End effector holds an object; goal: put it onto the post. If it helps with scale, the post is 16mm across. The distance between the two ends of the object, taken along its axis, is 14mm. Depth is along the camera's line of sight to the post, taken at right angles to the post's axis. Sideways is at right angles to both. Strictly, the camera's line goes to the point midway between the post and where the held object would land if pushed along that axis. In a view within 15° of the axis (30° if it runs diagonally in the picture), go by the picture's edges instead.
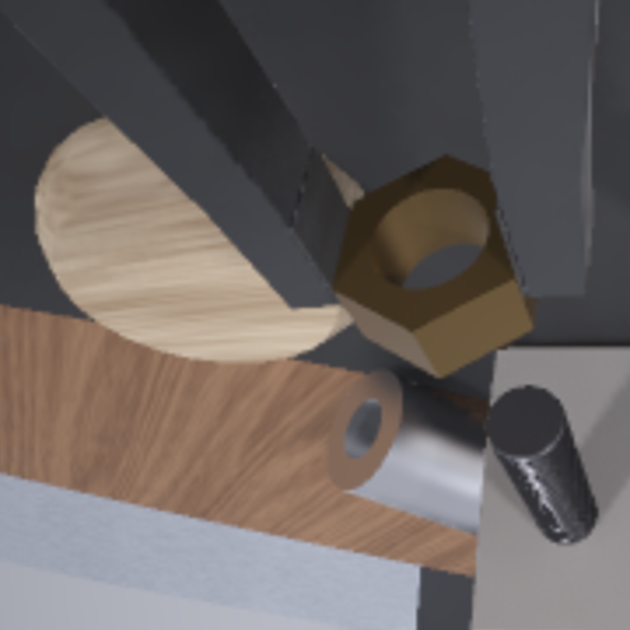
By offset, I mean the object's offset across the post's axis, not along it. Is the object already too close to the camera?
No
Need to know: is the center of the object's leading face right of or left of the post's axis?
Left
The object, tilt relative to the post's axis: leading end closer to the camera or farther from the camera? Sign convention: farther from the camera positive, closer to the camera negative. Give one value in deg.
0.0
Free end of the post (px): [524, 421]
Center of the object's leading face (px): [453, 289]
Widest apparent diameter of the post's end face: 77 px
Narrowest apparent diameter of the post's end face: 68 px
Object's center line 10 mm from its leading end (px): [435, 251]
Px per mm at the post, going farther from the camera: 4.7
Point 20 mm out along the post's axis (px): [502, 372]
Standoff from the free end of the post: 42 mm
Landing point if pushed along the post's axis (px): [508, 408]
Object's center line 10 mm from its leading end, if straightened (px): [436, 251]
